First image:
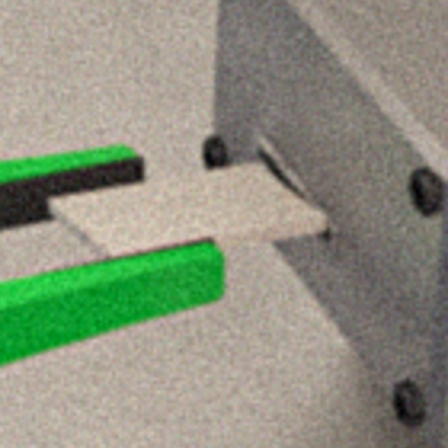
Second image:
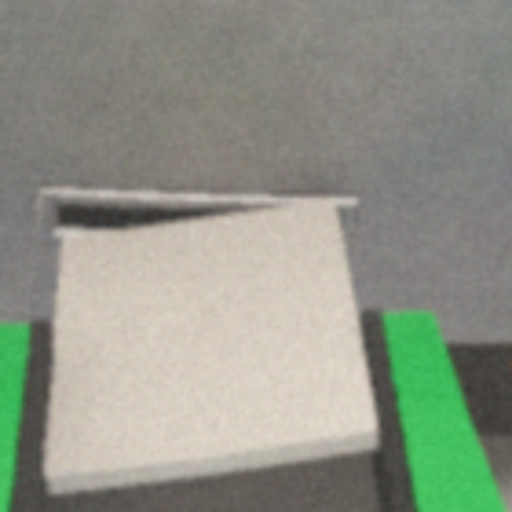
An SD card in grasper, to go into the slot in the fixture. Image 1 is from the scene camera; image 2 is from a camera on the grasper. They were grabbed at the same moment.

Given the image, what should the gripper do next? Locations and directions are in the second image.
Twist the SD card 12° clockwise, as seen from its tail end. Then push it straight in.
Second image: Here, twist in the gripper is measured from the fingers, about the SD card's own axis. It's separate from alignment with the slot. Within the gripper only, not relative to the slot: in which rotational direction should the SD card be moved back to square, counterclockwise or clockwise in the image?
Clockwise
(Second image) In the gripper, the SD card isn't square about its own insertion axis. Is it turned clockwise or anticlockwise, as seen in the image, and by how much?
anticlockwise, 8°
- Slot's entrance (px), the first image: (292, 195)
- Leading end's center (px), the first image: (290, 195)
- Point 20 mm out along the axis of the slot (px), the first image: (162, 222)
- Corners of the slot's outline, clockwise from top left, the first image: (257, 144), (328, 232), (327, 247), (257, 159)
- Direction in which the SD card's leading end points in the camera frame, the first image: [0.87, -0.15, 0.46]
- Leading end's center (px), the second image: (199, 227)
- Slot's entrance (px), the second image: (197, 225)
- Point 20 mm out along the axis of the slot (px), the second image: (201, 369)
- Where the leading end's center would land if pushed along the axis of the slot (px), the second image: (199, 225)
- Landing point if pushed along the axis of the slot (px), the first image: (292, 195)
